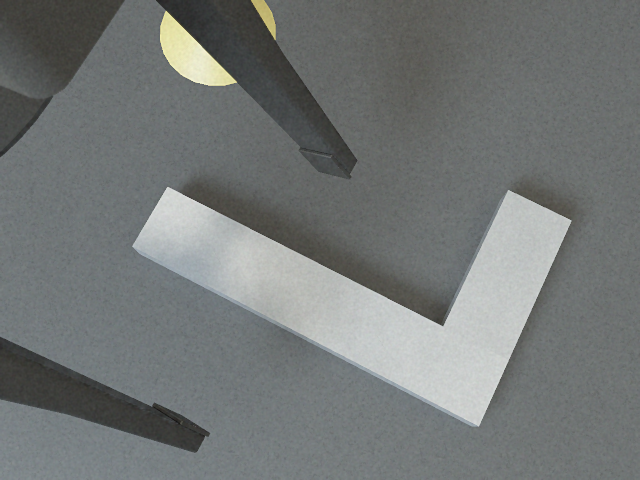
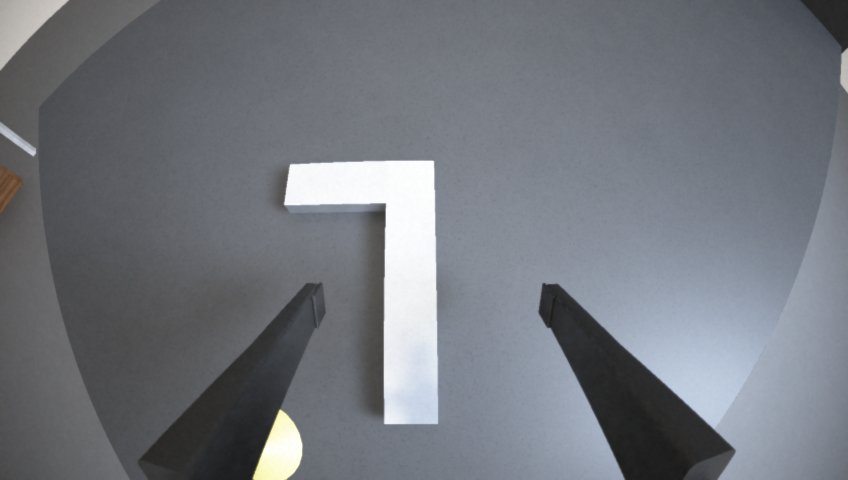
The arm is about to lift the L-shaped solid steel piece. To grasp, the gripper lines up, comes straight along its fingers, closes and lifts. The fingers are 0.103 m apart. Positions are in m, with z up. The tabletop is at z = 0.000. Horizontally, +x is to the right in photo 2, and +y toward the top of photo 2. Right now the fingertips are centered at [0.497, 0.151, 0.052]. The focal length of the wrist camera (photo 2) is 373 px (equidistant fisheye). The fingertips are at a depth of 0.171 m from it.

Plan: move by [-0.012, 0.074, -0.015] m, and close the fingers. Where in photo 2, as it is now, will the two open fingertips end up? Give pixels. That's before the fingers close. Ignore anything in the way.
[320, 173] and [499, 173]

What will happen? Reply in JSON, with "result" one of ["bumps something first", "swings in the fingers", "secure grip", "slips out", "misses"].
{"result": "misses"}

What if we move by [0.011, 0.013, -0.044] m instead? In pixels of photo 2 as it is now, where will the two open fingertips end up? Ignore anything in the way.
[361, 287] and [532, 287]
